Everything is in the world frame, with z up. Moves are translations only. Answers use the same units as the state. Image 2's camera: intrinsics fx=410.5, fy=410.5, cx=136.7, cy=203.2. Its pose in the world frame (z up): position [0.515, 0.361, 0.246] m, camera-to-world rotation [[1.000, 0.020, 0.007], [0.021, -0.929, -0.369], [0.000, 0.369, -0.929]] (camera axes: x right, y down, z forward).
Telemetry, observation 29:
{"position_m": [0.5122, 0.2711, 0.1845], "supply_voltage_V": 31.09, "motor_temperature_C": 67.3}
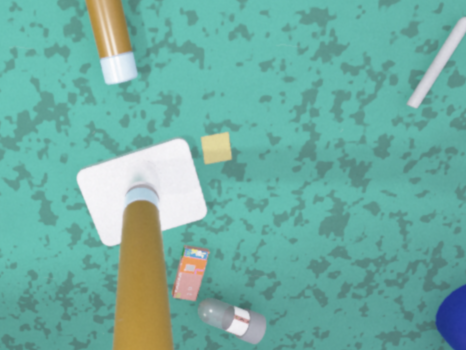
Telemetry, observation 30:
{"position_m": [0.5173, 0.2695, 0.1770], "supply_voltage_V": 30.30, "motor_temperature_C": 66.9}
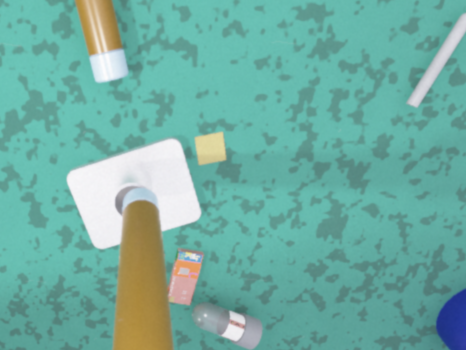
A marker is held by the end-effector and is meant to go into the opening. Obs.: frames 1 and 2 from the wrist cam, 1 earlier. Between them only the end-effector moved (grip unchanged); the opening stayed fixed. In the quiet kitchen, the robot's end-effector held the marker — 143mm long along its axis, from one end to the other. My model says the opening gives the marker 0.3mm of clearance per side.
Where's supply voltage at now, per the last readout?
30.30 V
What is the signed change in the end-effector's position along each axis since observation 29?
[0.0051, -0.0016, -0.0075]
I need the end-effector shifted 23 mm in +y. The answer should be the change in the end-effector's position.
[0.0000, 0.0230, 0.0000]
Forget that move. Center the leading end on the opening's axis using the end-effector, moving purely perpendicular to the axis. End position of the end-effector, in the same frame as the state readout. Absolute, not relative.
[0.5129, 0.2688, 0.1770]
